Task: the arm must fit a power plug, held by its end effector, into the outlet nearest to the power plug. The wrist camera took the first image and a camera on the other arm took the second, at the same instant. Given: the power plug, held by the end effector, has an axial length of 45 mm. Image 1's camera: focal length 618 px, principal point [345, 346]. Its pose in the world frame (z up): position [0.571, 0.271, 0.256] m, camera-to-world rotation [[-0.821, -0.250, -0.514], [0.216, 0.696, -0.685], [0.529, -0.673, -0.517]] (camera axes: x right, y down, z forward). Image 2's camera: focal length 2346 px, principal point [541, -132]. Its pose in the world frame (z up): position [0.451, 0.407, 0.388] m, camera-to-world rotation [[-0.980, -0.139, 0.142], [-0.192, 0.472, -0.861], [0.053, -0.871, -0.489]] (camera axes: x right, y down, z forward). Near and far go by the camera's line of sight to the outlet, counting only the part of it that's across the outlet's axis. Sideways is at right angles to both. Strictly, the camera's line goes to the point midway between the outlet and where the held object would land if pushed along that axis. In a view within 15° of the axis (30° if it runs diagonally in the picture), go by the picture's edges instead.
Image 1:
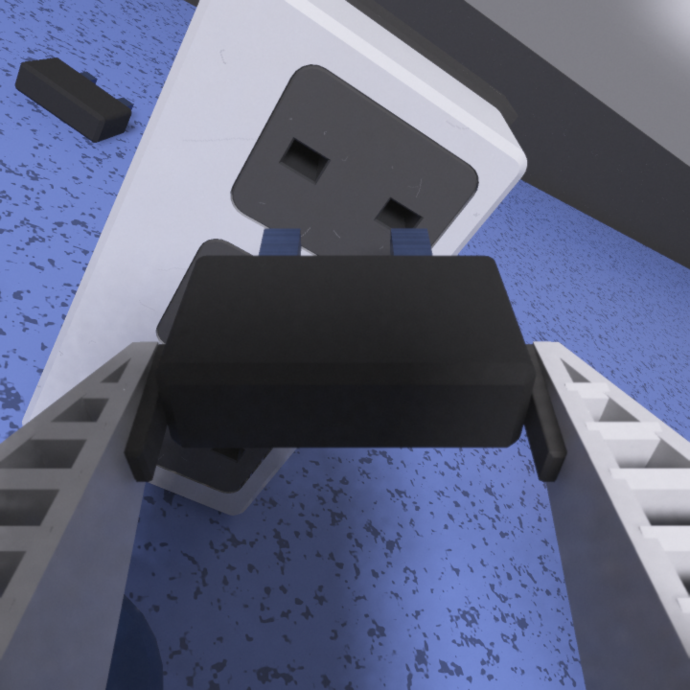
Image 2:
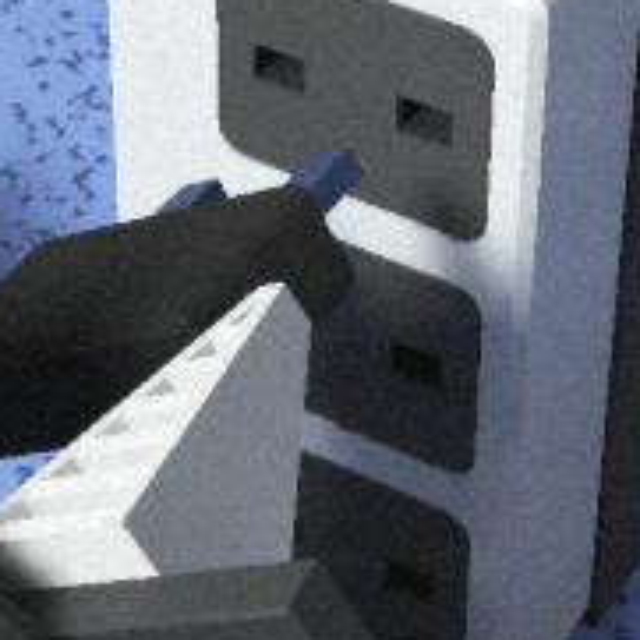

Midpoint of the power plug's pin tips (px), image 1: [345, 237]
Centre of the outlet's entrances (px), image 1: [352, 191]
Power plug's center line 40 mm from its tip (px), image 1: [345, 392]
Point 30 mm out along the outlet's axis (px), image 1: [348, 264]
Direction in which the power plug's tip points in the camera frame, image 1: [0.00, -0.62, 0.78]
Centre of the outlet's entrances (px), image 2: [350, 97]
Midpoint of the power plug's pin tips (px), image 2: [273, 177]
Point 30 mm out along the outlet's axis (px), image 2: [215, 220]
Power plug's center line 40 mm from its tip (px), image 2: [84, 375]
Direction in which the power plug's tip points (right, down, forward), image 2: [0.43, -0.44, 0.79]
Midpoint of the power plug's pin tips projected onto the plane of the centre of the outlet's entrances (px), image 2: [350, 106]
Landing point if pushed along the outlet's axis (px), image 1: [348, 197]
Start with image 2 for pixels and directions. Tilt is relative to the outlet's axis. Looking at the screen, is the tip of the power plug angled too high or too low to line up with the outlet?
Too high
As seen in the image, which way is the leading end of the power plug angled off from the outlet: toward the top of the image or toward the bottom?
top
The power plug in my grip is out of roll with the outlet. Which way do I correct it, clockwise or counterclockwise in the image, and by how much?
Clockwise, by 32°.
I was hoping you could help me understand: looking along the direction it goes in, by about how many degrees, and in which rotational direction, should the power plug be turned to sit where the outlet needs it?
32° clockwise
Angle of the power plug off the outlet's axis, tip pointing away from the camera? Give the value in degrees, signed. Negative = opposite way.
1
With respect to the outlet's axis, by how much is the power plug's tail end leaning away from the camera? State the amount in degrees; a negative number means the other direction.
-1
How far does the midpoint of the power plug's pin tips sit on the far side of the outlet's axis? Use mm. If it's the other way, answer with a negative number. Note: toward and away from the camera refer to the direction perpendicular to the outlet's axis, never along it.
1
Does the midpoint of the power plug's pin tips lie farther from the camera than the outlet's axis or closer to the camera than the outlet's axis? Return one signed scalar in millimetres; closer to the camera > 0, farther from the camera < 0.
-1
